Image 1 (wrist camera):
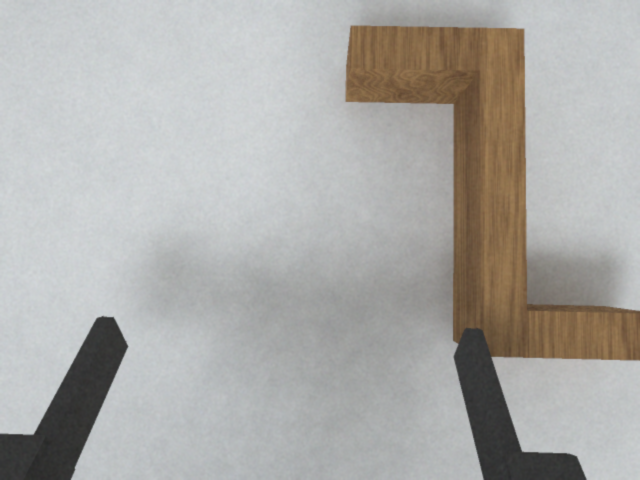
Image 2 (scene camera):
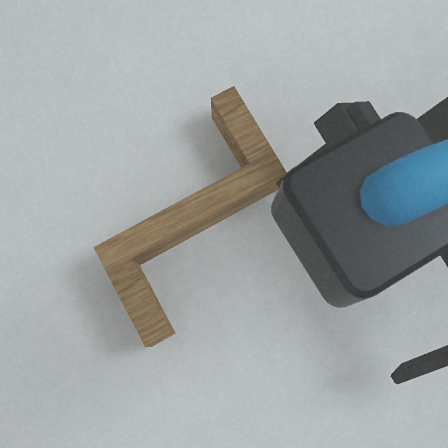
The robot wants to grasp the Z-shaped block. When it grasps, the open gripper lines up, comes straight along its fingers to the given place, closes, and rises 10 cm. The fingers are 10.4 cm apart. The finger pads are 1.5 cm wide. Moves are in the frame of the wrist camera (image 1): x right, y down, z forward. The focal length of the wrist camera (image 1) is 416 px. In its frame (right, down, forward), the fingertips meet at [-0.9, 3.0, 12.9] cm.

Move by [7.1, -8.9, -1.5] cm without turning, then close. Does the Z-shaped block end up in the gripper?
No.
